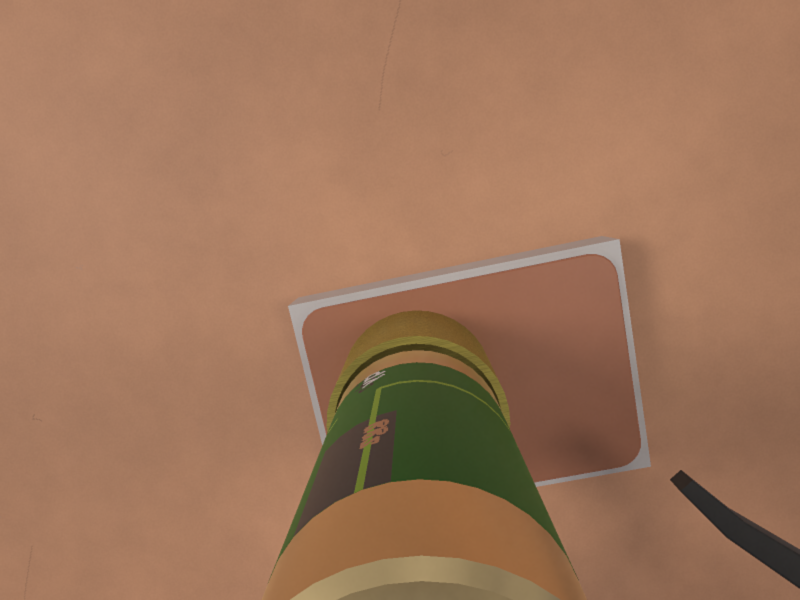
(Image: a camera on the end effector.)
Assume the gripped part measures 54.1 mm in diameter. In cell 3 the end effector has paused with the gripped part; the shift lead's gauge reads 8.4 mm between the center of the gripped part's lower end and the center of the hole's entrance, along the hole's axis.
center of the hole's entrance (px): (418, 425)
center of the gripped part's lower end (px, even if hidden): (418, 430)
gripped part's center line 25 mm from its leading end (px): (419, 464)
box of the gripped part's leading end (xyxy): [341, 355, 495, 502]
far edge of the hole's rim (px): (419, 502)
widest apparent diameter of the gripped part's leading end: 154 px
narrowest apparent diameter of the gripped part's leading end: 146 px
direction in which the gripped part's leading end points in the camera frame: [0.02, -0.15, 0.99]
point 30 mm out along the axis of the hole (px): (418, 467)
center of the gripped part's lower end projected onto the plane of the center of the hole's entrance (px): (418, 420)
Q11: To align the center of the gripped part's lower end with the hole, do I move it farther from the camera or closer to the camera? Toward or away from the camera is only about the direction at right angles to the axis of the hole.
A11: farther
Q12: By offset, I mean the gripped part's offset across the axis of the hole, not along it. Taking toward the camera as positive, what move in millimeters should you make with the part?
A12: -2 mm
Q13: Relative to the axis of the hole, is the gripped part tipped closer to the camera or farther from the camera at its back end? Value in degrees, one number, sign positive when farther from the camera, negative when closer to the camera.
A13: -2
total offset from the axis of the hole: 2 mm
